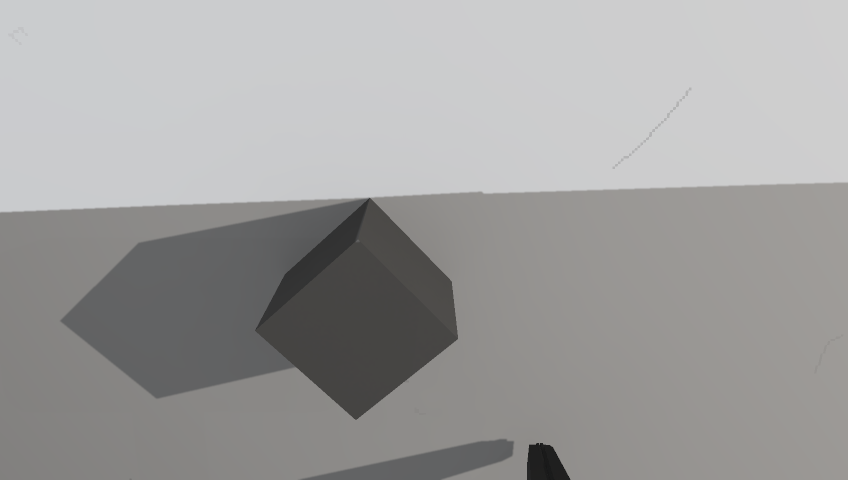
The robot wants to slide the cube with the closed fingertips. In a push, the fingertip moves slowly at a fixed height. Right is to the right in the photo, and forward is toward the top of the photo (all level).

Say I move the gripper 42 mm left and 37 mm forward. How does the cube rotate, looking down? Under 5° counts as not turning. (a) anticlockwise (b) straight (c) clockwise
c
